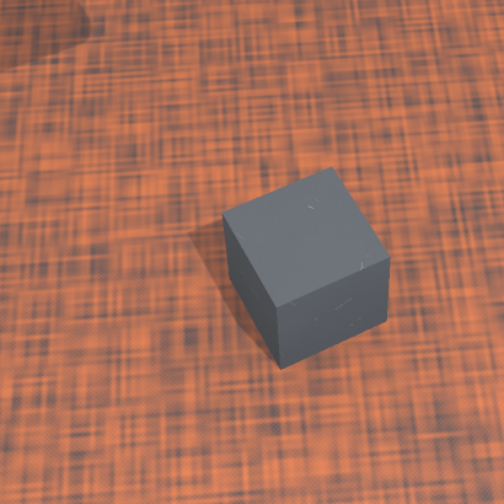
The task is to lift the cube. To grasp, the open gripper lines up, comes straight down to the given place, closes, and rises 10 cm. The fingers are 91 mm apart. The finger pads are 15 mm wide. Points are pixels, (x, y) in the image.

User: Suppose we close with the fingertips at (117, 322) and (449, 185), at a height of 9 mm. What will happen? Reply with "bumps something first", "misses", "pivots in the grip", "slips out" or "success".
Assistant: success
